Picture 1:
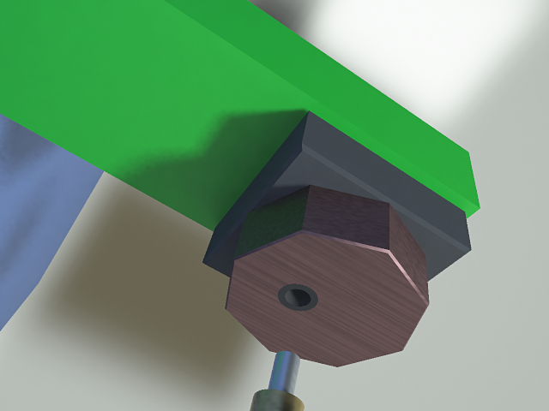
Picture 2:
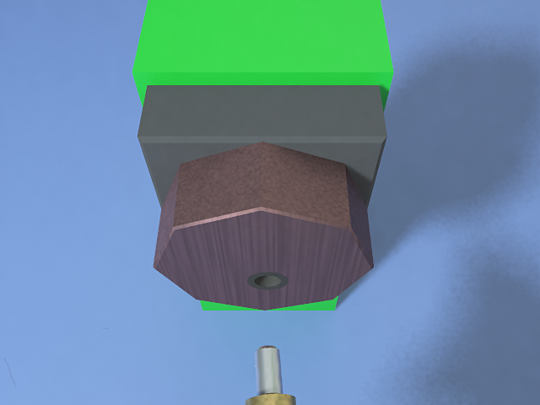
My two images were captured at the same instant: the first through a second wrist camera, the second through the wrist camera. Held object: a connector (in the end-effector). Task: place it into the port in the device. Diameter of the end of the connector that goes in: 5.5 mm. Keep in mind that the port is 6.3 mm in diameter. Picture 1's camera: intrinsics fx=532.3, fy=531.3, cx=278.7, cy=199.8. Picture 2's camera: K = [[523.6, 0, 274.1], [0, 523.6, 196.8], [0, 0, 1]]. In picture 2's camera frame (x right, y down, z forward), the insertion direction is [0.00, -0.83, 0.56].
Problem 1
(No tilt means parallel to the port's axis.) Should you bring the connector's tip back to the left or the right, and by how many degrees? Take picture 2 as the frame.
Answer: The right, 4.2°
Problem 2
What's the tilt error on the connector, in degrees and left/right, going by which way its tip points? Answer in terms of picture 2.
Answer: 4.2° left
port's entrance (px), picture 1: (297, 297)
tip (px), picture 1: (288, 354)
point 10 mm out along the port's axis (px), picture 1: (292, 331)
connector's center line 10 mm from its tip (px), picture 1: (279, 397)
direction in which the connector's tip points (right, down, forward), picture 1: [0.20, -0.67, 0.71]
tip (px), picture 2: (266, 348)
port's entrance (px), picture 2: (267, 281)
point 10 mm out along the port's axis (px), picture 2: (267, 321)
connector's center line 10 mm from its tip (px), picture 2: (270, 395)
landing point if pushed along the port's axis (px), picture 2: (267, 281)
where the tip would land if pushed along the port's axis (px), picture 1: (298, 297)
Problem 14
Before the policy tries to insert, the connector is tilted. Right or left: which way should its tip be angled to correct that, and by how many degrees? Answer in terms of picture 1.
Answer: Left, 2.0 degrees
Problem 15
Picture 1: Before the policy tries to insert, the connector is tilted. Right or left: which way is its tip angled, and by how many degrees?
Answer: Right, 2.0 degrees
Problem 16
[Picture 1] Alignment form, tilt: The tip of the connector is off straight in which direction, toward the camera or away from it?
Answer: The tip is off straight by 3.7° toward the camera.
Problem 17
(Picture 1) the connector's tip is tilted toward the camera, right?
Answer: yes
